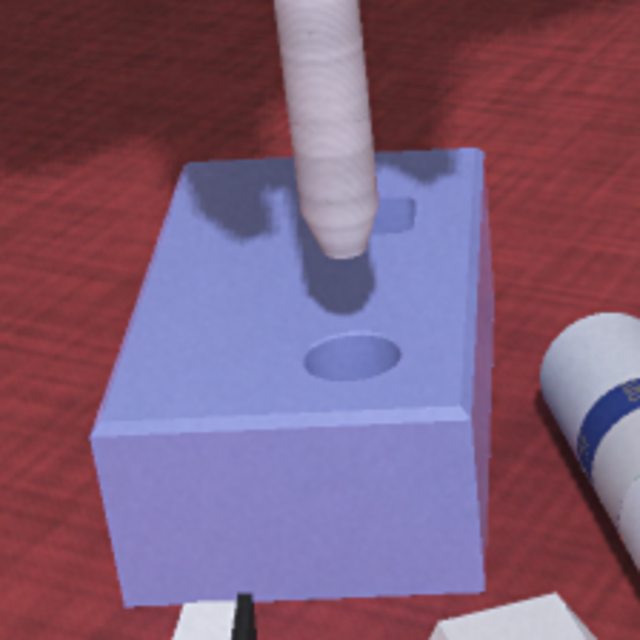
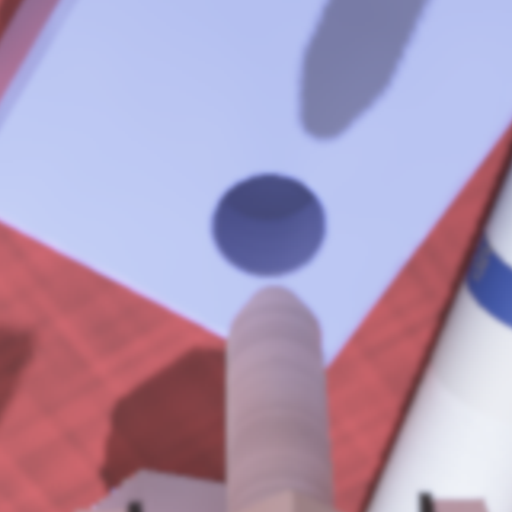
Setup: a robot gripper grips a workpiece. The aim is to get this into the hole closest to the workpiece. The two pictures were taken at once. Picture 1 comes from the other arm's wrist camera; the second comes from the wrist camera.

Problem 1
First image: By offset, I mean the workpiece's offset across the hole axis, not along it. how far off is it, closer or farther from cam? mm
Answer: closer, 0.8 mm
